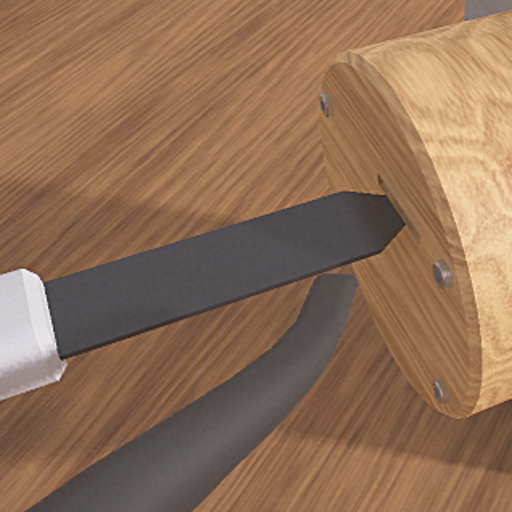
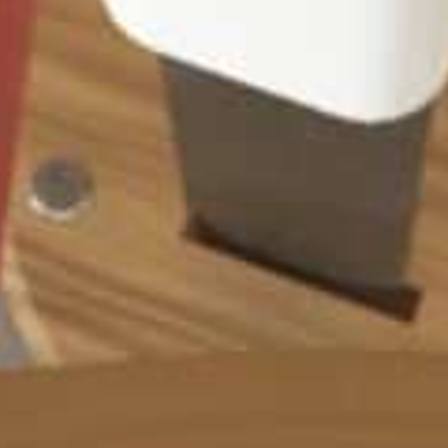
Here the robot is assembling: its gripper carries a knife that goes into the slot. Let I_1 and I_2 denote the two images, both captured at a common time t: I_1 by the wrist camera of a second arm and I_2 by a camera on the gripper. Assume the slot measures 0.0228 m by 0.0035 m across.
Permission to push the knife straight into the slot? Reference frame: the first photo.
Yes. It's lined up and straight, so guide it straight in.
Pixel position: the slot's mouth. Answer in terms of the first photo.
[398, 208]
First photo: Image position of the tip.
[395, 210]
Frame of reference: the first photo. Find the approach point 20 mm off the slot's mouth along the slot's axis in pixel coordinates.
[311, 236]
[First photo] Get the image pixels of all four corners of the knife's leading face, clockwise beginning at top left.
[386, 195], [405, 223], [405, 225], [386, 197]
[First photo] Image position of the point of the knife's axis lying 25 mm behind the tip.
[285, 245]
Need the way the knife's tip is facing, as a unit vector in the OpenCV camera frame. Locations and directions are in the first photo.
[0.90, -0.31, 0.31]
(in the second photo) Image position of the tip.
[296, 262]
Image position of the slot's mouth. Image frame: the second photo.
[301, 264]
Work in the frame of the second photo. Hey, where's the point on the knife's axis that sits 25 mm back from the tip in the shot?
[294, 188]
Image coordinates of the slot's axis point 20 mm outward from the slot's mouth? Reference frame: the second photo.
[300, 206]
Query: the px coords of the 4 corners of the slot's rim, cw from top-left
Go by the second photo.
[192, 203], [425, 290], [412, 325], [178, 238]
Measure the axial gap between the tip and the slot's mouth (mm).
0.8
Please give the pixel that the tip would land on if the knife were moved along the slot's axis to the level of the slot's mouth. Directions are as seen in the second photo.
[296, 265]
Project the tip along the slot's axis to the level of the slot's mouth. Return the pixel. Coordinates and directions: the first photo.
[399, 208]
